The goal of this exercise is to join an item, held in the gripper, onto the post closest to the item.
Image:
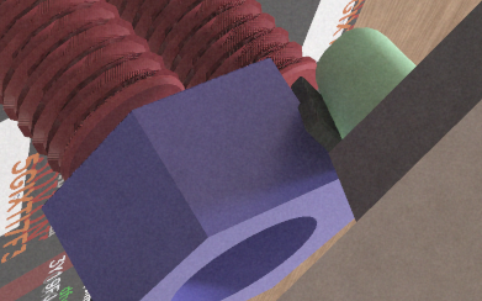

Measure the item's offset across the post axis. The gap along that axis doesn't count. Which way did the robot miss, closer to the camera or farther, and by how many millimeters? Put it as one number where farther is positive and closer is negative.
-1 mm

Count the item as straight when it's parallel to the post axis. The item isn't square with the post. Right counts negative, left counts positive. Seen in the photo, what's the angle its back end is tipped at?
9°

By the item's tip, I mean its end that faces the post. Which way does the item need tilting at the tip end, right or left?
Left

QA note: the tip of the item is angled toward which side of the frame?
Right

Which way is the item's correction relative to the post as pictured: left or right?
Left

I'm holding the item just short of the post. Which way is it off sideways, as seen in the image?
Right.

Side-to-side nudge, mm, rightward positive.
-4 mm
